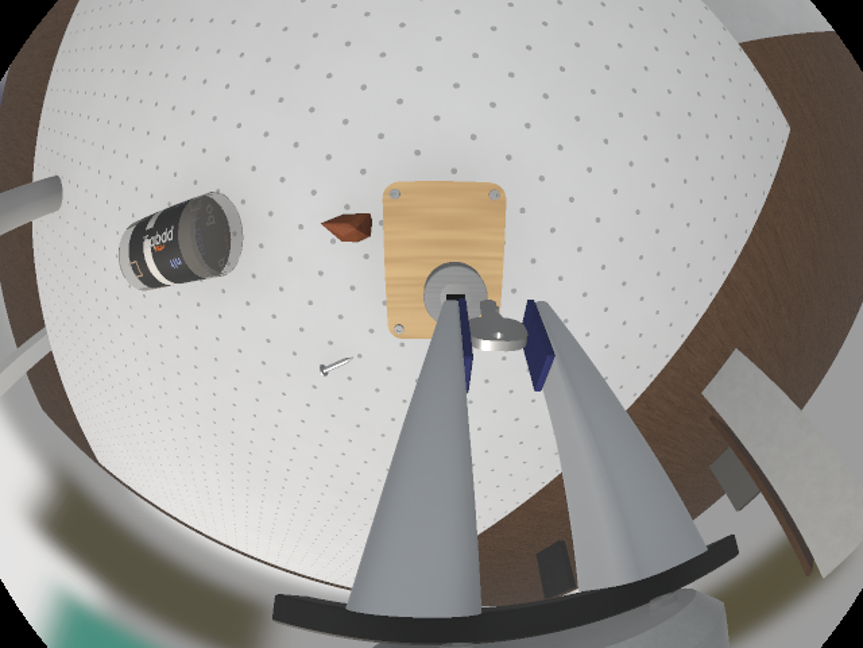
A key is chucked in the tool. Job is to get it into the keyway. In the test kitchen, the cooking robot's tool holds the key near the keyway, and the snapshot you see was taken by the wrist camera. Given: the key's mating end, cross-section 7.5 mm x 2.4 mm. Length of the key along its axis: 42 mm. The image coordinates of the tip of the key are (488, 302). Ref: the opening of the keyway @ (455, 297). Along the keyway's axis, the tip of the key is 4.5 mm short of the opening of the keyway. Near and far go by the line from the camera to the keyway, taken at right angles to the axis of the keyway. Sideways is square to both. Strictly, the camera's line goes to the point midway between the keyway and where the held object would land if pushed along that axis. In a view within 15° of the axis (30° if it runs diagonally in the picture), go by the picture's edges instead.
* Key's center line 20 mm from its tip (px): (492, 319)
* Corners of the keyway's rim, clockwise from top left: (446, 294), (465, 294), (465, 301), (446, 301)
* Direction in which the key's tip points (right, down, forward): [0.09, -0.39, 0.92]
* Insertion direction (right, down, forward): [0.00, -0.39, 0.92]
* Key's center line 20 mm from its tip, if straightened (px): (497, 319)
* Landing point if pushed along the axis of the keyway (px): (486, 299)
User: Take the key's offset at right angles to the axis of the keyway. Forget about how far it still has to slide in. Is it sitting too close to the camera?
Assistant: No
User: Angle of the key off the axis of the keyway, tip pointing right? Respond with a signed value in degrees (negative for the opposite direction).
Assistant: 5
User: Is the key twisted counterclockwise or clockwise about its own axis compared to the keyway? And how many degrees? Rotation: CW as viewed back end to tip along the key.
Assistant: 0°
